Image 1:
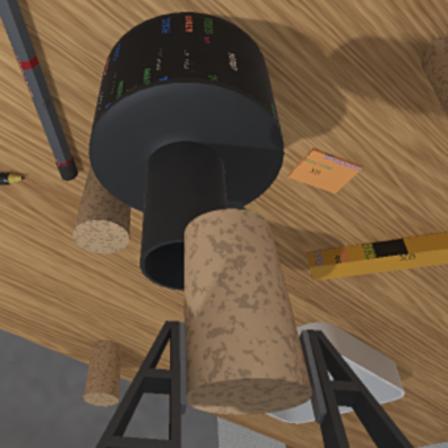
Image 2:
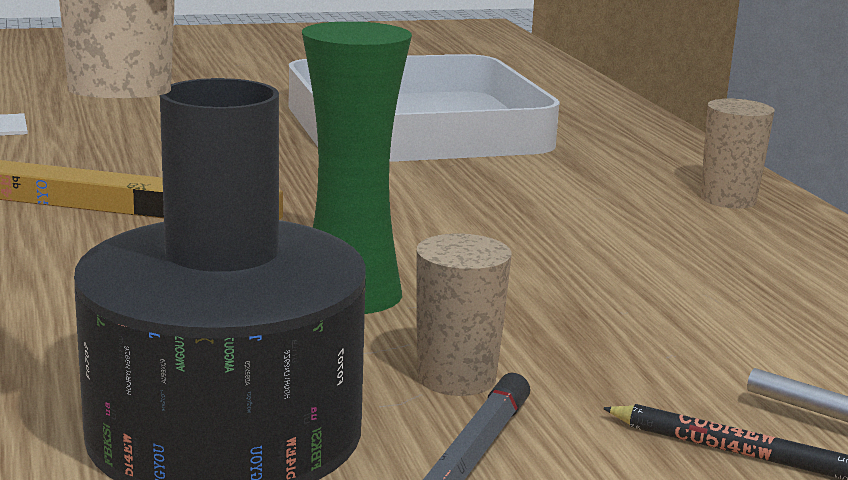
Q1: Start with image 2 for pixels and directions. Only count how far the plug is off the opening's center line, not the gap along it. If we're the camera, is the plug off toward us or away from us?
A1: toward us
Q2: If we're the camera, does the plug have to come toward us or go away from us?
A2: away from us
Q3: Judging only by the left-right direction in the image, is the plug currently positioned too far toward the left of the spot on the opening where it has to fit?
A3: Yes
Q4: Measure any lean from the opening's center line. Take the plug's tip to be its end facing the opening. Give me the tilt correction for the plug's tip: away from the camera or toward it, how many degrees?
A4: Away from the camera, 5°
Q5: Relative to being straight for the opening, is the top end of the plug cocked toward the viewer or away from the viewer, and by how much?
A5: Away from the viewer, 5°
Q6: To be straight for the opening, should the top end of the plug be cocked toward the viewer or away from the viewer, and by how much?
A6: Toward the viewer, 5°
